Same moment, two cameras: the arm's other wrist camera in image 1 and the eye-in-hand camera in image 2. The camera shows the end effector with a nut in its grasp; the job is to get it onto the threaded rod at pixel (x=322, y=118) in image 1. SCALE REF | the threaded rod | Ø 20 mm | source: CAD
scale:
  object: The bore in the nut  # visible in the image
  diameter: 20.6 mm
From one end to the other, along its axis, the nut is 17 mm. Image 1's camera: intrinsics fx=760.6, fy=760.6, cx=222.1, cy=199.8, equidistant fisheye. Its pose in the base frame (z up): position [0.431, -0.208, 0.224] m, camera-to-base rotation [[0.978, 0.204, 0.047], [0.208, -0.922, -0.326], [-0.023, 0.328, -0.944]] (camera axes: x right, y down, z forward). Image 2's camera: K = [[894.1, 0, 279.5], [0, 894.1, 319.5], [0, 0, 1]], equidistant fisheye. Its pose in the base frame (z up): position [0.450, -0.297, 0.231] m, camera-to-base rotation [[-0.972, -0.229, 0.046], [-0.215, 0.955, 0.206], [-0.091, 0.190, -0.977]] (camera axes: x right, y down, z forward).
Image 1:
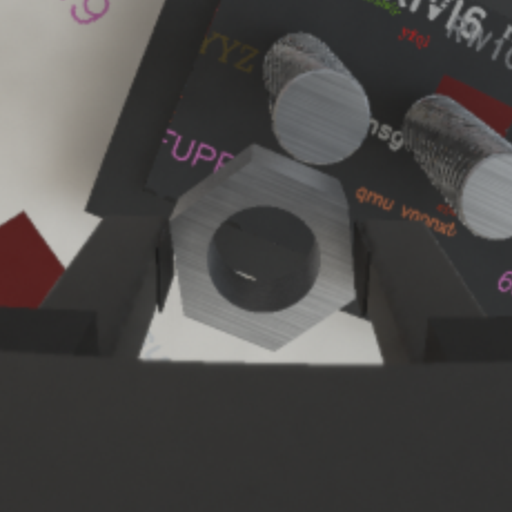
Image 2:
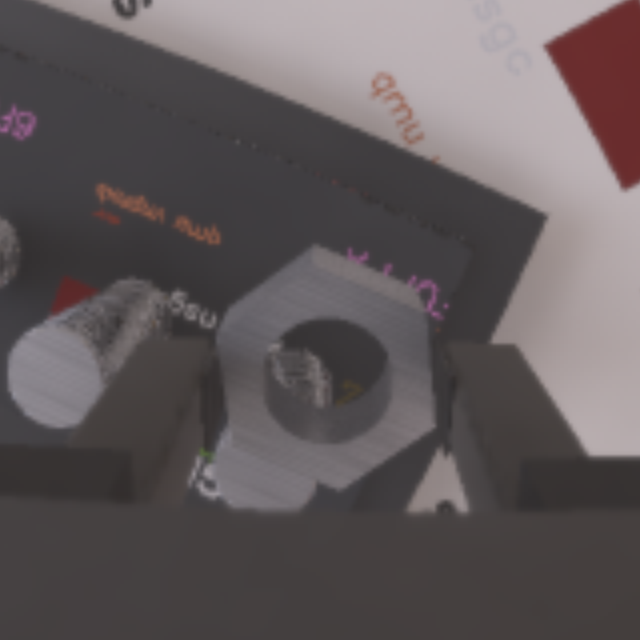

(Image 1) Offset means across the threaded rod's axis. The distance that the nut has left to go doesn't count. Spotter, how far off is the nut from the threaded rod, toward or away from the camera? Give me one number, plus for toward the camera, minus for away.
-20.2 mm
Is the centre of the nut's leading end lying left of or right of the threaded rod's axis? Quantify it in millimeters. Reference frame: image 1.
Left, 16.1 mm
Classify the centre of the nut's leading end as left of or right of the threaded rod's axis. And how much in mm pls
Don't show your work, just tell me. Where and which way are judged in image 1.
Left, 16.1 mm
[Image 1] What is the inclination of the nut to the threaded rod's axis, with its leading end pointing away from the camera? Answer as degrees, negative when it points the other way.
4.4
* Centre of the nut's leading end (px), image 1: (264, 232)
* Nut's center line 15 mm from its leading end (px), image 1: (263, 257)
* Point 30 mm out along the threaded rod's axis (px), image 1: (341, 161)
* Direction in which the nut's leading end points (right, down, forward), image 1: [0.06, -0.26, 0.96]
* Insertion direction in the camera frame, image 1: [0.02, -0.33, 0.94]
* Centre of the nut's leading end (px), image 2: (327, 350)
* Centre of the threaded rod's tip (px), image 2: (264, 472)
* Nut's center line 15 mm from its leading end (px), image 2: (327, 378)
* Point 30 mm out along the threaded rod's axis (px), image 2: (243, 543)
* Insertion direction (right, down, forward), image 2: [0.09, -0.19, 0.98]
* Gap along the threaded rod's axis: 1.5 mm
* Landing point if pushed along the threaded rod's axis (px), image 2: (328, 348)
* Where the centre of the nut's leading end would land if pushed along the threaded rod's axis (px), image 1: (264, 229)
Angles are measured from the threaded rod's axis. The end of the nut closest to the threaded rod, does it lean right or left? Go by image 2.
It leans left.
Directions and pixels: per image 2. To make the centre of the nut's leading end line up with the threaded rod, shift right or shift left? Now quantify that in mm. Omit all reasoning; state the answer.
Left, 5.4 mm
